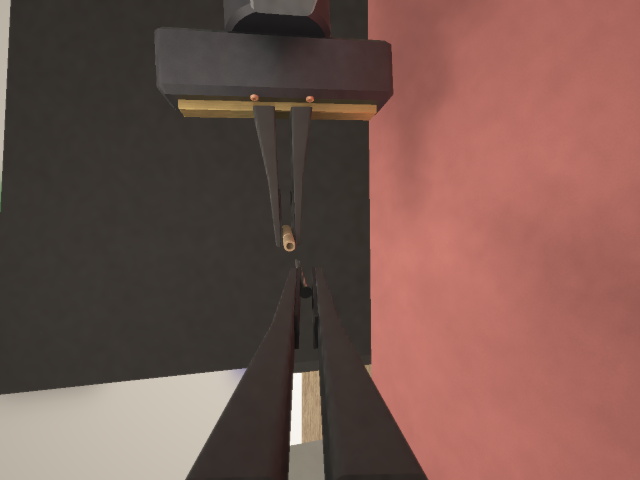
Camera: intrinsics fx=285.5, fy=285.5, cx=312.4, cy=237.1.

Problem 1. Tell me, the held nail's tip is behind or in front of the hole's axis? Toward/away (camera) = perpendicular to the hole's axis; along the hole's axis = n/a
In front
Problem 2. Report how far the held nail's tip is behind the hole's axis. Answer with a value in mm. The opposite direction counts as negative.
-1.2
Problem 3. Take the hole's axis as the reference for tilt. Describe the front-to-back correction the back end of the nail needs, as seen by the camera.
Leaning toward the camera
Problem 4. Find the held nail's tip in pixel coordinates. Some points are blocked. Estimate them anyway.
(296, 259)
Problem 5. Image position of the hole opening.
(289, 246)
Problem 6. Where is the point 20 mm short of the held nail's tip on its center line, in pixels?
(301, 278)
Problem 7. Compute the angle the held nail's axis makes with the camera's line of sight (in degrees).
26
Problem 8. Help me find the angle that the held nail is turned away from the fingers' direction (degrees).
9
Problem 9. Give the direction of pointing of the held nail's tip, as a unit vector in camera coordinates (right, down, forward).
[-0.17, -0.36, 0.92]
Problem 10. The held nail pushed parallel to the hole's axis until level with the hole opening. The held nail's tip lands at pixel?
(292, 243)
